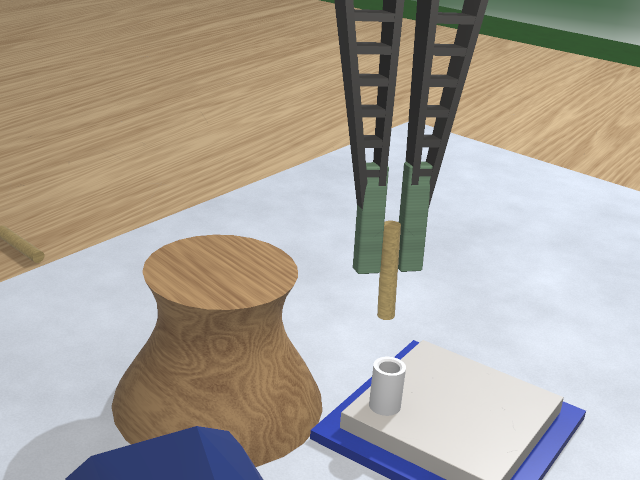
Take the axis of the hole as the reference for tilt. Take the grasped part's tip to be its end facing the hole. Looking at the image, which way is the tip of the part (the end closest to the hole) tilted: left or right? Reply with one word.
right
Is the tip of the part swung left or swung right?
It's swung right.
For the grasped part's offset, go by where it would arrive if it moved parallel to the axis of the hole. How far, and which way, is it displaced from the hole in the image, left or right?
4 mm left
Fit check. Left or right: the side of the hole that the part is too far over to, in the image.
Left
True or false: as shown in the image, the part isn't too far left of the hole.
False
